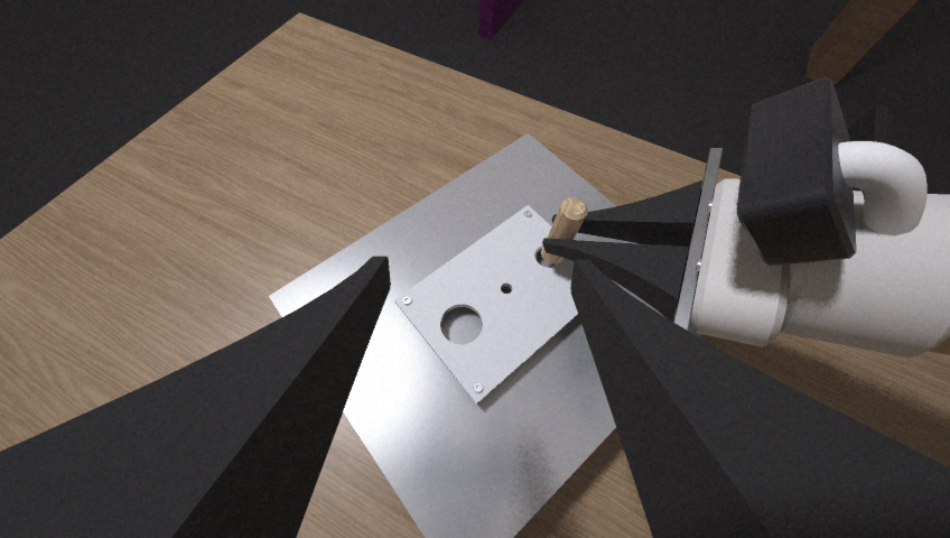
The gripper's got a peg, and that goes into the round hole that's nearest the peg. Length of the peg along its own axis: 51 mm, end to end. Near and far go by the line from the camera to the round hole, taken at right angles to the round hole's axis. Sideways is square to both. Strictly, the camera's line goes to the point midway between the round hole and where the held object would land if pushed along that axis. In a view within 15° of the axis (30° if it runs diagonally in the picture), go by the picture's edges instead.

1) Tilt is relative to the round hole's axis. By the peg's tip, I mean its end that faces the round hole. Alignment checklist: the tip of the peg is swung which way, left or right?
left
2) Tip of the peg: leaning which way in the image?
Left
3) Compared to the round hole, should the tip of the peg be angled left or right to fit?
Right.
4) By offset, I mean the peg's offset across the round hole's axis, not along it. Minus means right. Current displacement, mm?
-2.3 mm
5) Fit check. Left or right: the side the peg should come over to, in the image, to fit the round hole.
Left
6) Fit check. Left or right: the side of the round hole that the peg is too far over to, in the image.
Right
